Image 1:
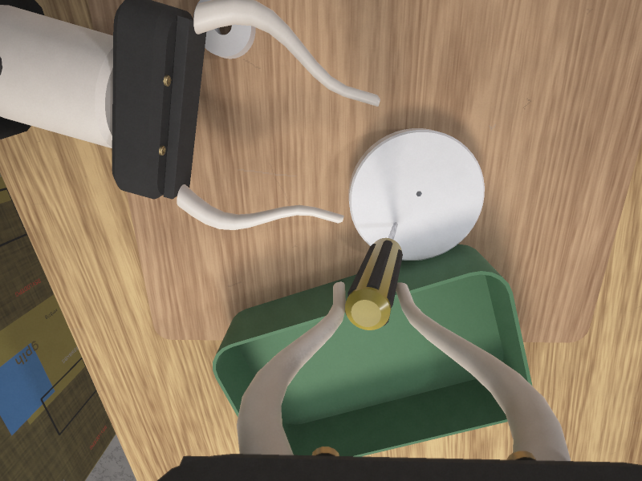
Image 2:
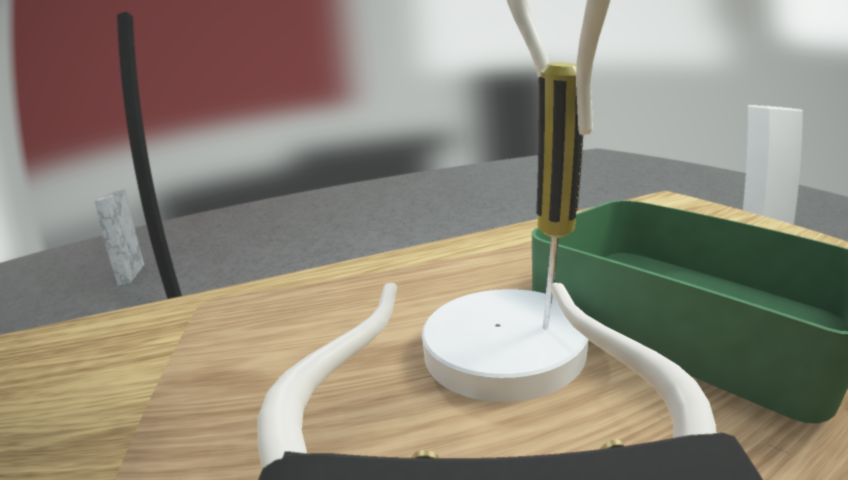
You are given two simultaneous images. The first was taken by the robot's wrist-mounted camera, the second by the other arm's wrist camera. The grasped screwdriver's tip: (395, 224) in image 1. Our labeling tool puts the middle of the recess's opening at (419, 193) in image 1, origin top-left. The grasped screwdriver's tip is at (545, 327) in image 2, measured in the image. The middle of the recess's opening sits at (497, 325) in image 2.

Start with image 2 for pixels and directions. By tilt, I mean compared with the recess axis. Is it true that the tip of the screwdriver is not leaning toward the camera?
Yes
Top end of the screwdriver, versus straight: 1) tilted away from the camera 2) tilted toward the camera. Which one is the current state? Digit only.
2
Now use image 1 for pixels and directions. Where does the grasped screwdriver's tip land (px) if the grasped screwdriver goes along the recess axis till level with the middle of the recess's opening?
(395, 224)
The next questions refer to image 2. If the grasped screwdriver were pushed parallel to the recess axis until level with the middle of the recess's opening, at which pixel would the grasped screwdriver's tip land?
(545, 328)
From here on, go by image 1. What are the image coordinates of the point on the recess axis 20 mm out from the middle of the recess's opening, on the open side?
(425, 201)
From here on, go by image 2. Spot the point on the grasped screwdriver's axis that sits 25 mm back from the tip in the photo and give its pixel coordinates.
(549, 291)
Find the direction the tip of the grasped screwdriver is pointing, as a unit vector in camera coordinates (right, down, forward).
[0.09, 0.84, 0.53]
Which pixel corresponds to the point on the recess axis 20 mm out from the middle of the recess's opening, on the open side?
(496, 292)
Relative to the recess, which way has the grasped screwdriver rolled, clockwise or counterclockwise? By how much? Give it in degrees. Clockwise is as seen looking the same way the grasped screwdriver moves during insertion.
Unclear from this view: probably between 23 degrees clockwise and 24 degrees counterclockwise. A closer look or another angle would help.
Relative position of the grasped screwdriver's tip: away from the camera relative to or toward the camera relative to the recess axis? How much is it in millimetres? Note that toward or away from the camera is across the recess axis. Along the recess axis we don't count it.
4 mm toward
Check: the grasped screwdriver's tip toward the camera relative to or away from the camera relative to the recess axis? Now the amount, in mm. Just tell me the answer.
4 mm toward
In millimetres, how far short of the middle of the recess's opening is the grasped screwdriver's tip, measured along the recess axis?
0 mm
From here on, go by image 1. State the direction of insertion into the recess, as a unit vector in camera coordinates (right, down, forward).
[0.03, -0.35, 0.94]
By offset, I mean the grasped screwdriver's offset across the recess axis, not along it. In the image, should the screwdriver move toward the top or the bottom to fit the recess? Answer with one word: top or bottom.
top
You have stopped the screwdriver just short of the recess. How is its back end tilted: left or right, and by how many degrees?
Left, 13°
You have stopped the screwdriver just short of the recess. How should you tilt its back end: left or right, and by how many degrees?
Right, 13°
